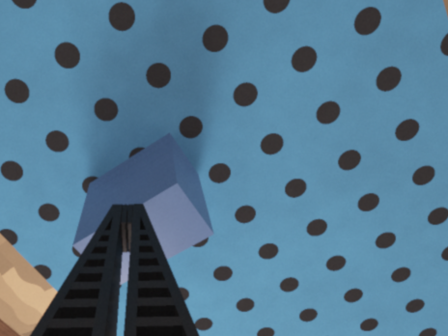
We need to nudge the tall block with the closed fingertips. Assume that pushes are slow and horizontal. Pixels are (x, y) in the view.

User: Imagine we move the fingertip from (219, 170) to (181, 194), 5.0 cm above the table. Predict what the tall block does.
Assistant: It slides along with almost no turn.
